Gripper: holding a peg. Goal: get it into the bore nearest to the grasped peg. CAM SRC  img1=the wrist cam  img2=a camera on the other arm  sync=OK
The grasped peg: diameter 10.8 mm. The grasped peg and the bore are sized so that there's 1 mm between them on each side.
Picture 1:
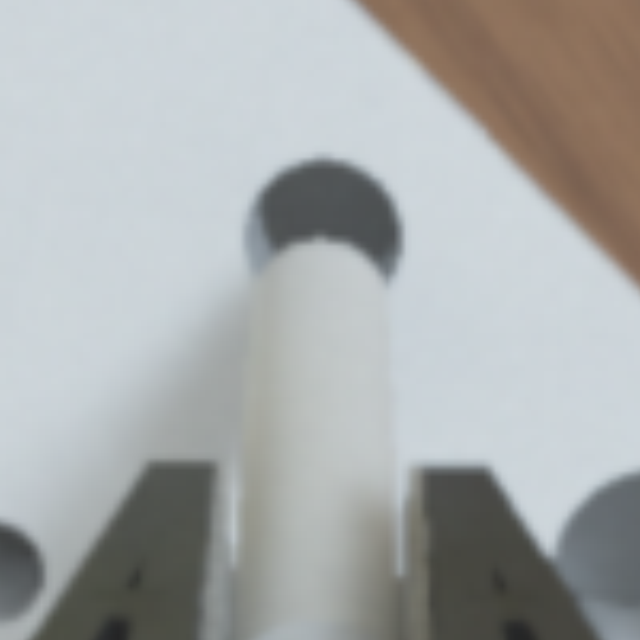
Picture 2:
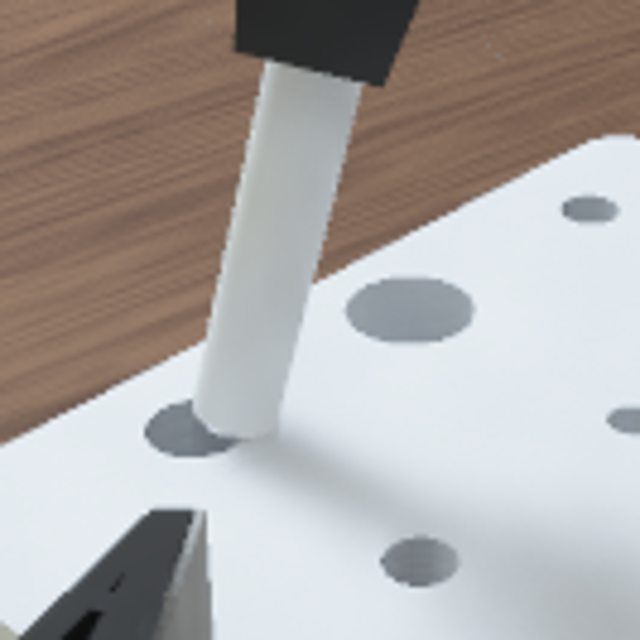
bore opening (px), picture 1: (323, 238)
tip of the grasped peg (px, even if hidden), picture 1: (320, 298)
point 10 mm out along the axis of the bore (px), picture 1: (320, 250)
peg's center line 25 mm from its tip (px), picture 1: (318, 426)
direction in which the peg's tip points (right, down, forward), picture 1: [0.02, -0.45, 0.89]
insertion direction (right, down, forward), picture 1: [0.04, -0.20, 0.98]
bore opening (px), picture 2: (196, 428)
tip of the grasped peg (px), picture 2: (232, 420)
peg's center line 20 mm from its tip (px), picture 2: (265, 282)
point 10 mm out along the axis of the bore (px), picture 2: (189, 360)
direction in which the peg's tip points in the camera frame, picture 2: [-0.26, 0.76, 0.59]
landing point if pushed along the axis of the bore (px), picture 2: (233, 428)
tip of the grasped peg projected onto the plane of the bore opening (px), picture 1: (320, 297)
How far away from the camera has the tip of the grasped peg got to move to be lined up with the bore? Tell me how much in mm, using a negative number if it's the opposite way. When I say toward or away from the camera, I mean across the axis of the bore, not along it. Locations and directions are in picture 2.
+1
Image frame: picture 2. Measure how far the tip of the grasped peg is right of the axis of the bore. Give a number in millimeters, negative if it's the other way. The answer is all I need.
+5
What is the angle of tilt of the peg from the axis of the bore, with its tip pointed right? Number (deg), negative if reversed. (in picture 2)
-15
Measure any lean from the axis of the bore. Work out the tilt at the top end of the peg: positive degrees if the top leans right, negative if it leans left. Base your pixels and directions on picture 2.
+15°
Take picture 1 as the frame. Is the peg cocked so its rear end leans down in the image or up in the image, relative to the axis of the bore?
down
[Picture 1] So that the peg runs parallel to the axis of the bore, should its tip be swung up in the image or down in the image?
down
